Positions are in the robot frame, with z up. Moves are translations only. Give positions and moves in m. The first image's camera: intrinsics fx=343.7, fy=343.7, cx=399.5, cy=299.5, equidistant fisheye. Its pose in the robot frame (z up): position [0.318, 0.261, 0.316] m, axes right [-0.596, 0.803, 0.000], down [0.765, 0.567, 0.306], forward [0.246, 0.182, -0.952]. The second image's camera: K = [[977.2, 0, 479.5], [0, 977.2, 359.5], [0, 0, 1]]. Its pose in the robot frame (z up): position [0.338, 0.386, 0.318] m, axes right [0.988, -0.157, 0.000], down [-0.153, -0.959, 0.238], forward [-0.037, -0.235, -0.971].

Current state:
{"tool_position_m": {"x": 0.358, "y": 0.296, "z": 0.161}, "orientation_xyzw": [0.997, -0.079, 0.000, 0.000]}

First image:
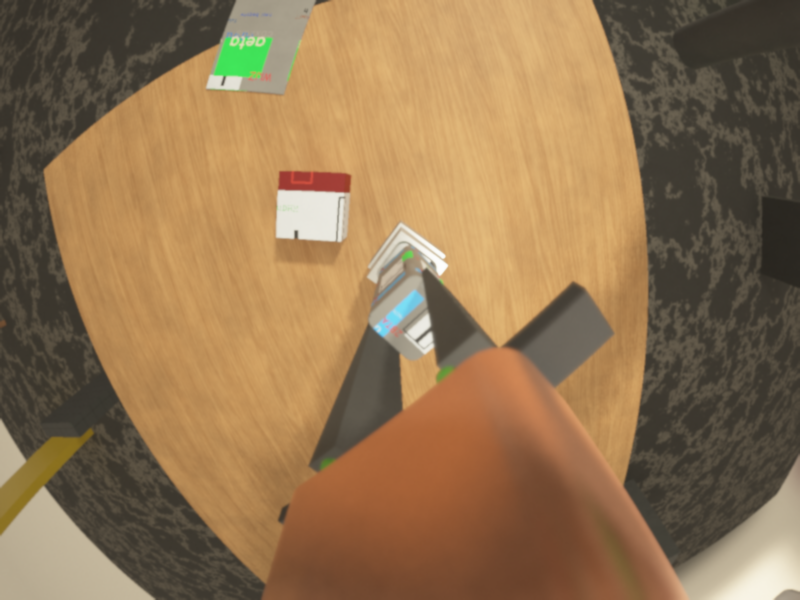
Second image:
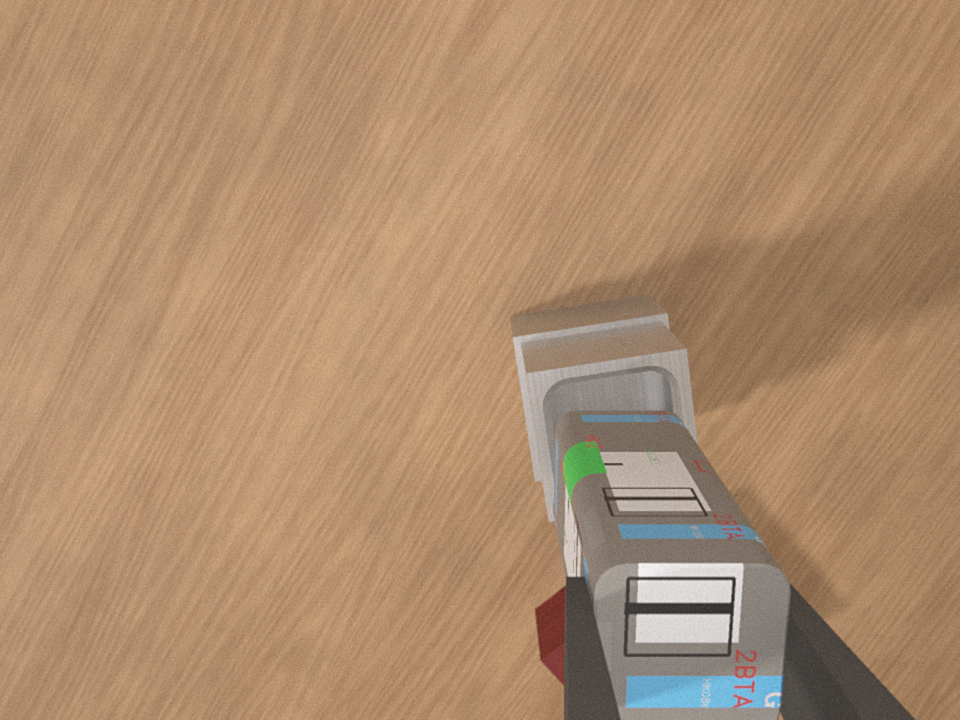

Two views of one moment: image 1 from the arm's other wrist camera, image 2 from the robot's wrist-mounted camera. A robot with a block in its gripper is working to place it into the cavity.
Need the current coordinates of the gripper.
{"x": 0.358, "y": 0.296, "z": 0.161}

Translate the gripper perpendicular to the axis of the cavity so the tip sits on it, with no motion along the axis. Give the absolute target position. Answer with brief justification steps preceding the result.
Now at {"x": 0.358, "y": 0.296, "z": 0.161}
Move by {"x": 0.003, "y": 0.001, "z": 0.000}
x: 0.358 + 0.003 = 0.361
y: 0.296 + 0.001 = 0.297
z: 0.161 + 0.000 = 0.161
Answer: {"x": 0.361, "y": 0.297, "z": 0.161}

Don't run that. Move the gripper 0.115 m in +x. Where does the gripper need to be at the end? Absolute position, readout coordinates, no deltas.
{"x": 0.473, "y": 0.296, "z": 0.161}
